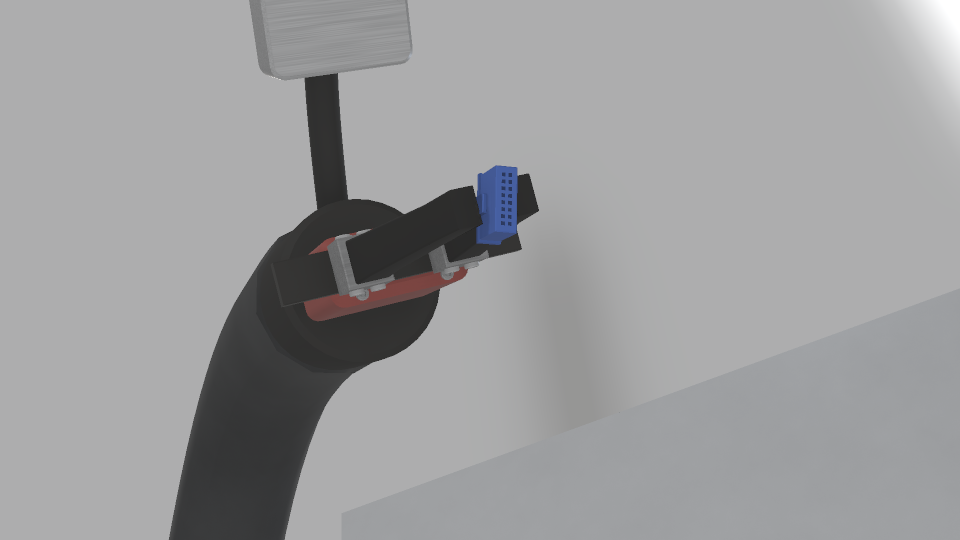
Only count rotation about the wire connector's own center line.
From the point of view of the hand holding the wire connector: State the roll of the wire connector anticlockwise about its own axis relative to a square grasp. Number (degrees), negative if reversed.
16.7
